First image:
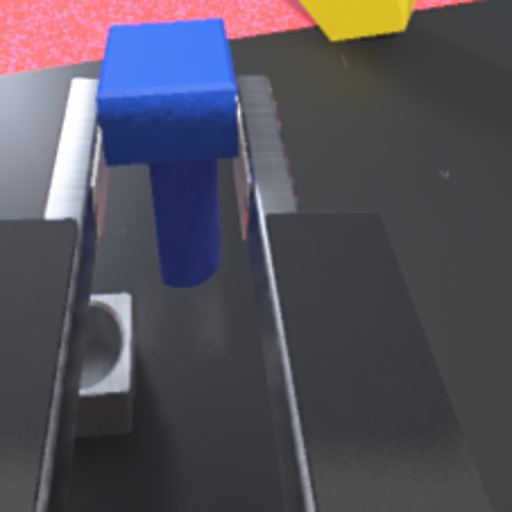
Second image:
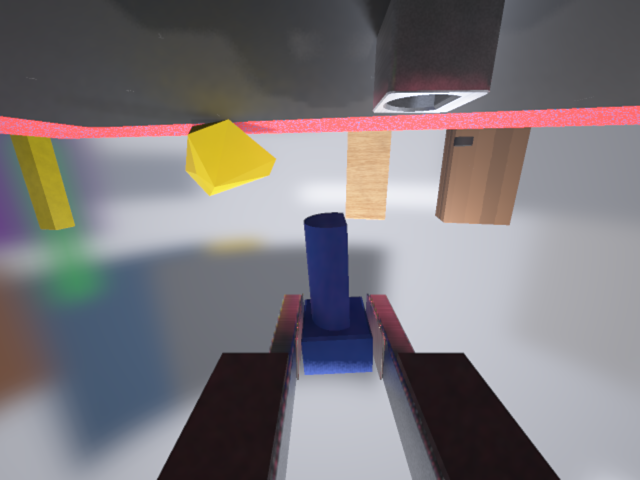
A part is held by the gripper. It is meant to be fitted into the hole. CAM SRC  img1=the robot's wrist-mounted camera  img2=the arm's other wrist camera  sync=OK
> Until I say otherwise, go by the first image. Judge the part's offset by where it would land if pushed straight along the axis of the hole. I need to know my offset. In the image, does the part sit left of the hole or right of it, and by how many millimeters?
Right of it, 26 mm

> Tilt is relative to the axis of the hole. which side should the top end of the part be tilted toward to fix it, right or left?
right

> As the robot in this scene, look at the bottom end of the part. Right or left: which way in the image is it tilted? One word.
right

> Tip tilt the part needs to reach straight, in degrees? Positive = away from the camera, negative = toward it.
+5°
